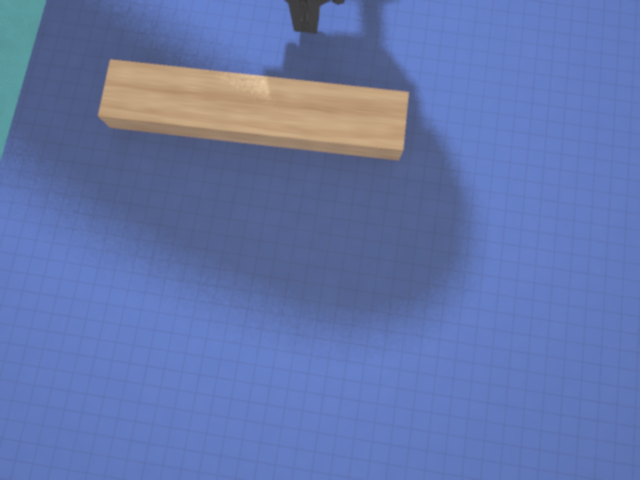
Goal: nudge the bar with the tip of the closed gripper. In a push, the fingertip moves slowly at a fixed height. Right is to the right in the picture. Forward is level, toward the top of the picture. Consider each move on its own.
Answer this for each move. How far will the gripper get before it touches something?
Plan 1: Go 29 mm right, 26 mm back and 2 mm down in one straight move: All the way
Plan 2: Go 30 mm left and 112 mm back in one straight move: About 40 mm
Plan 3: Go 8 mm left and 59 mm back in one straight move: About 40 mm
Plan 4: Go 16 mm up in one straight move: All the way
